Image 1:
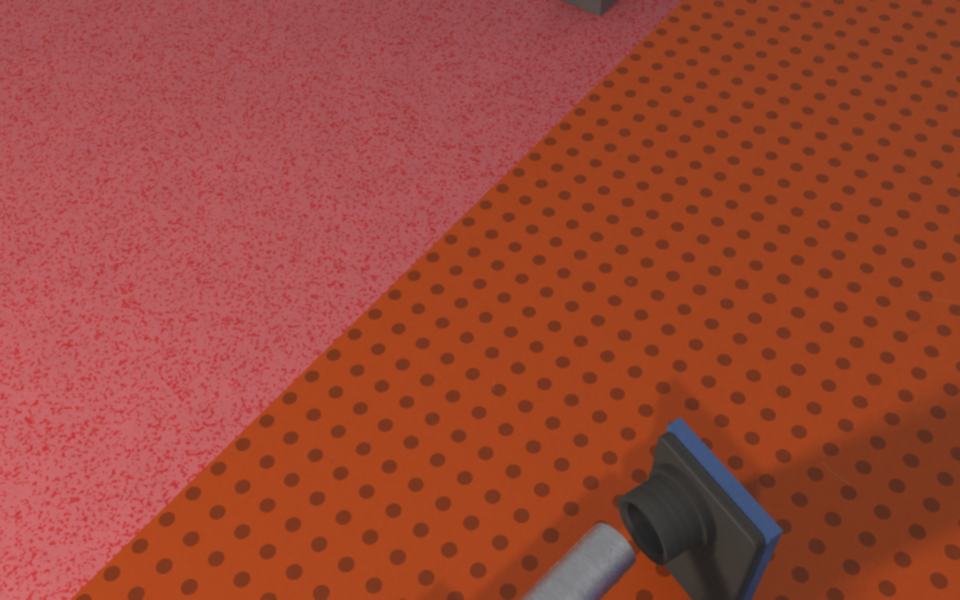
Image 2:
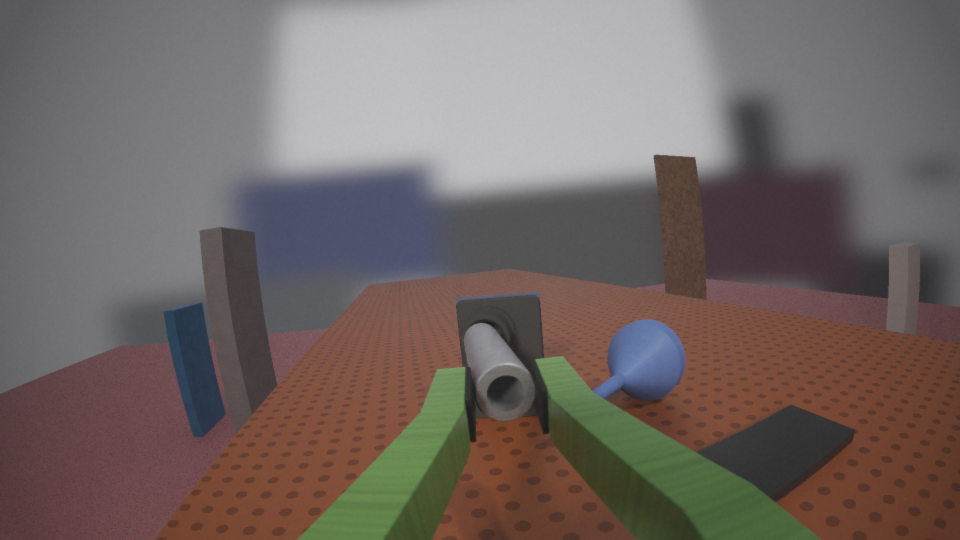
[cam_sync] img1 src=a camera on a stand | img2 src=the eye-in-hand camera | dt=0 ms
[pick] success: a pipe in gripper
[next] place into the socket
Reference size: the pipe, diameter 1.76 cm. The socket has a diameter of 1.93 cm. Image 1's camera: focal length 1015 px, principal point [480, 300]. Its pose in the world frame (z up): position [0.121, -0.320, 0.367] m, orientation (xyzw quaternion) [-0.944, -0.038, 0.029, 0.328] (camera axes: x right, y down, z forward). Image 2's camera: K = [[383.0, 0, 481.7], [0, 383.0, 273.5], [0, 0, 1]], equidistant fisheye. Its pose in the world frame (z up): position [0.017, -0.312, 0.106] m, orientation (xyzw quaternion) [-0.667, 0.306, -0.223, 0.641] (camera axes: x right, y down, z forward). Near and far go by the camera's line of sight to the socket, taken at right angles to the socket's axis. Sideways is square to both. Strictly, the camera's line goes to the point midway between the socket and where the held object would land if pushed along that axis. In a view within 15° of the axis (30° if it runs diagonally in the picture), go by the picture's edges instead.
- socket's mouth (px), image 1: [642, 530]
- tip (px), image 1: [614, 544]
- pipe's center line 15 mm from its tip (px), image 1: [584, 575]
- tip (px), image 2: [481, 340]
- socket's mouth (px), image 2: [485, 339]
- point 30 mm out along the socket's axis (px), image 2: [476, 356]
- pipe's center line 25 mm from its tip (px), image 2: [485, 350]
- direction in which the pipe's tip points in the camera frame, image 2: [-0.08, 0.00, 1.00]
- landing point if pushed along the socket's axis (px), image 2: [484, 334]
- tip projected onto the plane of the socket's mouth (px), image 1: [642, 526]

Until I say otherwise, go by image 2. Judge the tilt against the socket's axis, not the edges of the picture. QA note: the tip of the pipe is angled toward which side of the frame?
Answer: Left

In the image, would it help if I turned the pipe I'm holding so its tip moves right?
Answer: Yes

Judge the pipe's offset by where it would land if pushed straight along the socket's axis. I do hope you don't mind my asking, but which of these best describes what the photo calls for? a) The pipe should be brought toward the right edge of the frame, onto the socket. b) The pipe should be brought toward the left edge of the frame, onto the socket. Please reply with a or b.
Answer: a

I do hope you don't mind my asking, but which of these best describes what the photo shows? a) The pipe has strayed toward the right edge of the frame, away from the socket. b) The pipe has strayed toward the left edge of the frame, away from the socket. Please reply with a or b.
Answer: b

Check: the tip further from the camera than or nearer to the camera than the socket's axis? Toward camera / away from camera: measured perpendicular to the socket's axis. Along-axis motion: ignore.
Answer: nearer

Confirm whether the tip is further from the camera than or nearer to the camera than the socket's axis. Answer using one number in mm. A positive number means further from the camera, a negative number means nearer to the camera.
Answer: -2

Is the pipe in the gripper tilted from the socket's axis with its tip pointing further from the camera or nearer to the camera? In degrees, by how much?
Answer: 10.4° further

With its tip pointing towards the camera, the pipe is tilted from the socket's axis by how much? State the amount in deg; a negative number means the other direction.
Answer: -10.4
